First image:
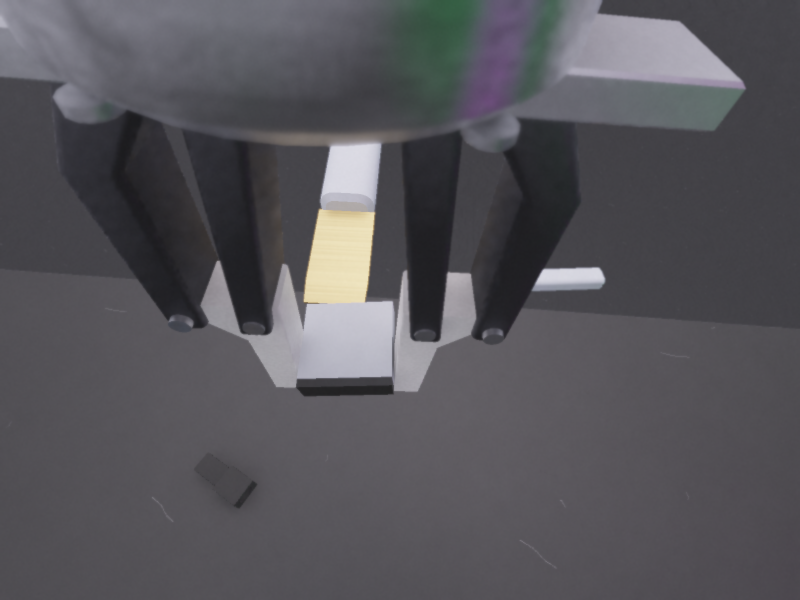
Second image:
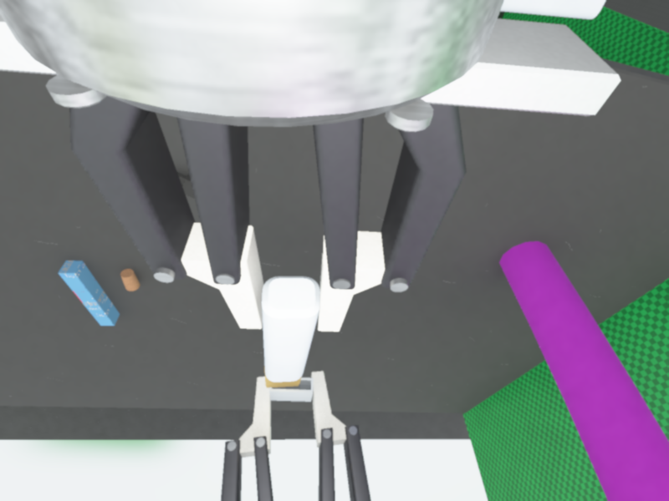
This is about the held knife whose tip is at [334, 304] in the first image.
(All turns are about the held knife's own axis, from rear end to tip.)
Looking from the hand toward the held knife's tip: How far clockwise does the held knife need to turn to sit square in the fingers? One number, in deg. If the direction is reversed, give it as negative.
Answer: 5
